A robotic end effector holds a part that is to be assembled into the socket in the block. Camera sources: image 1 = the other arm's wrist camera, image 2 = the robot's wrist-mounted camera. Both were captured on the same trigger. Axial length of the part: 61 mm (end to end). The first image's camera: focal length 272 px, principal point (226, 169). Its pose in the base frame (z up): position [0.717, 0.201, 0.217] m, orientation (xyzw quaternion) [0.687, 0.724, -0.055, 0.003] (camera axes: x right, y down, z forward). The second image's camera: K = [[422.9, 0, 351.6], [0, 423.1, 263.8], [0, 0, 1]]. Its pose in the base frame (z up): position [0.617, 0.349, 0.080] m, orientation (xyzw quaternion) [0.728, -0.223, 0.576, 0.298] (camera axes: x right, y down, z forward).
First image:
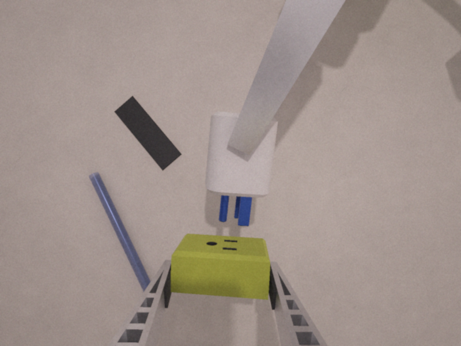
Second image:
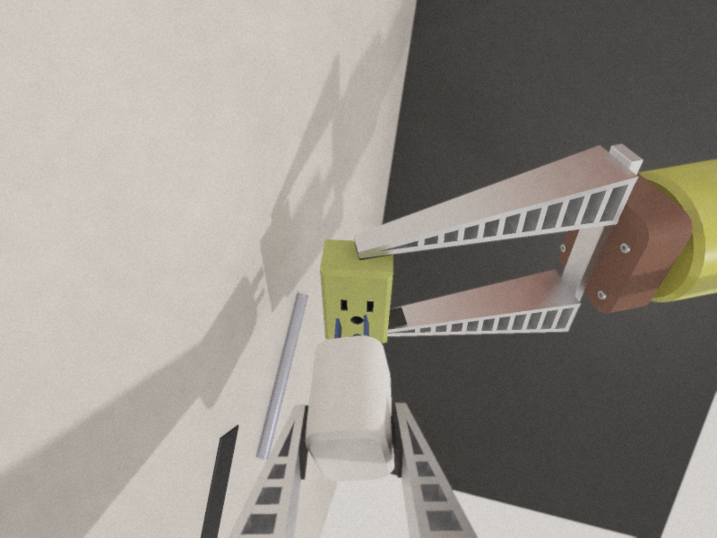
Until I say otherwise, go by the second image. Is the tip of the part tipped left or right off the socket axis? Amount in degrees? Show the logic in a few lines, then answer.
Tip at (354, 328)
50 mm back along its center line: (351, 430)
If it were straight, that would be at (345, 434)
The difference has a component of 5.8 px right
At about 2.68 px/mm, that's 5.8 / 2.68 = 2.2 mm
Its tail end leans asin(2.2 / 50) = 3° that way, so its tip points left
Answer: 3° left

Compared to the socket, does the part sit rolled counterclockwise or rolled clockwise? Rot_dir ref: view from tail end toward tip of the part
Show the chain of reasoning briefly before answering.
Across its tip, its midline runs from (339, 329) to (370, 326)
Matched to the socket, that would run from (339, 327) to (370, 328)
So it's rolled about 12° counterclockwise
Answer: Counterclockwise

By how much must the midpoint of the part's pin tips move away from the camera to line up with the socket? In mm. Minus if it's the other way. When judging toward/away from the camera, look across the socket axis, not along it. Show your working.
The second image: tip at (354, 328), socket at (357, 312)
The first image: tip at (232, 221), socket at (221, 244)
Let g be the gap along the axis, d the offset away from the second image's camera, and s the offset to the right in the second image
s ≈ -0.4 mm
In the second image it looks 7.1 mm out along the axis: 0.77 g + 0.64 d = 7.1
In the first image it looks 5.8 mm across the axis (right is positive): -0.99 d - 0.12 s = 5.8
Solving: g = 14.0 mm, d = -5.8 mm
Answer: 5.8

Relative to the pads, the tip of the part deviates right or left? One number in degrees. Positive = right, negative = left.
2

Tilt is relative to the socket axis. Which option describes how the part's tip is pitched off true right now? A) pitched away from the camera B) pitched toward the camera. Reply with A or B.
A

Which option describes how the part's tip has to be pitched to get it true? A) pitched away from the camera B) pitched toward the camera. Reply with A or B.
B
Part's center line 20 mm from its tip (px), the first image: (236, 188)
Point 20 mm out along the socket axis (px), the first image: (223, 211)
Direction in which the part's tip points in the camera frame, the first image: [-0.10, 0.99, 0.14]
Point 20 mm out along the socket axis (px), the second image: (354, 346)
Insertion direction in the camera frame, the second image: [0.07, -0.69, 0.72]
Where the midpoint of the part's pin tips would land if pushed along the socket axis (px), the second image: (356, 305)
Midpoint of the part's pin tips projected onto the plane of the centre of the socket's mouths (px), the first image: (231, 244)
